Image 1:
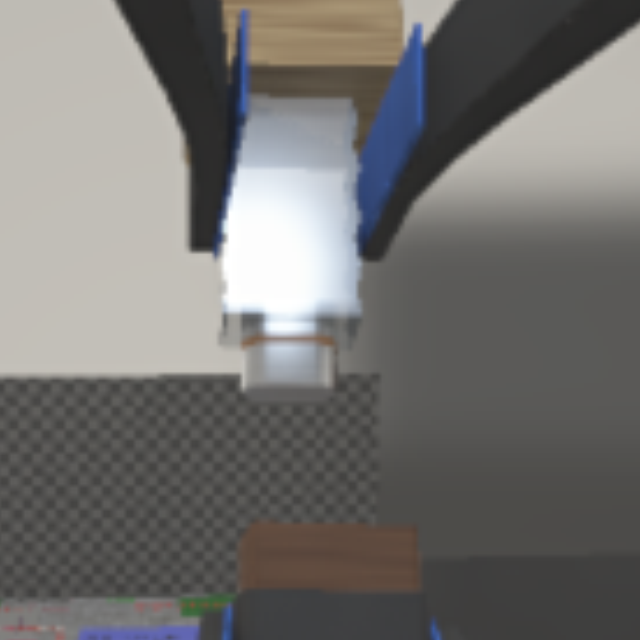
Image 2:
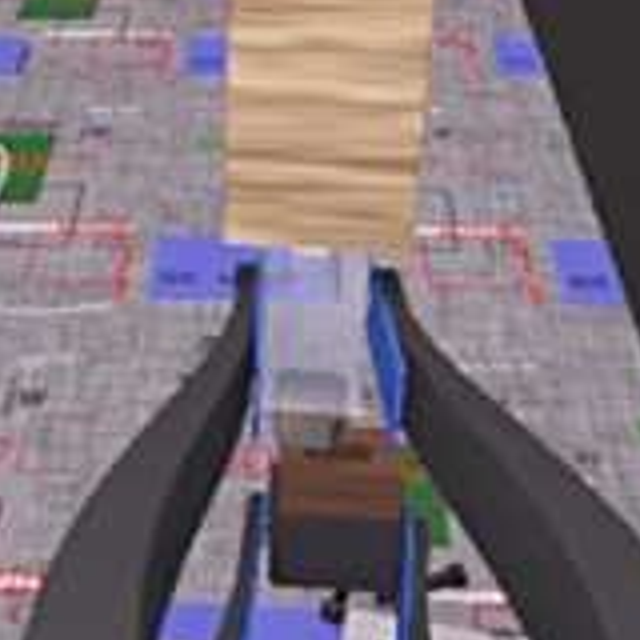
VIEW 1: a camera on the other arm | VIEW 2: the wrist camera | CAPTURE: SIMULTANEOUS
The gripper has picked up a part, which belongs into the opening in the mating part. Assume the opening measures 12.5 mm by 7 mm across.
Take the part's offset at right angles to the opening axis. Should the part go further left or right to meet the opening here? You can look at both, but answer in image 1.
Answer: right
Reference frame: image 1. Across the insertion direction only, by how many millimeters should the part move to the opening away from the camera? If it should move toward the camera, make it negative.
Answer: +20 mm
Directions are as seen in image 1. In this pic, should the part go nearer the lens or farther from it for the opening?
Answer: Farther
